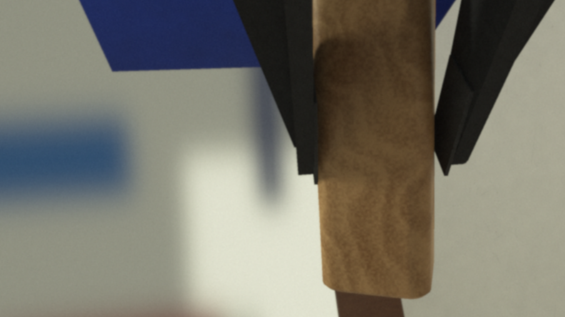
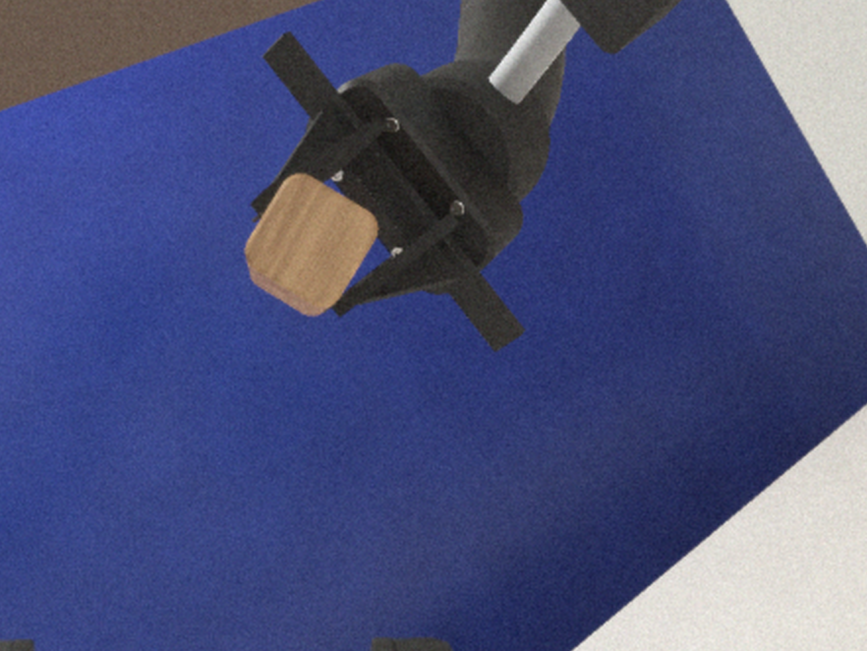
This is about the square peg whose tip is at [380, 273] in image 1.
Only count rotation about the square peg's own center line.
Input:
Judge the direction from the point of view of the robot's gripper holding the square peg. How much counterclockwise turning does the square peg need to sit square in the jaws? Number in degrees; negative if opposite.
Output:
+20.3
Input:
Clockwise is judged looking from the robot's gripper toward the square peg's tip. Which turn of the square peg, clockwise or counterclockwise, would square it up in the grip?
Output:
Counterclockwise
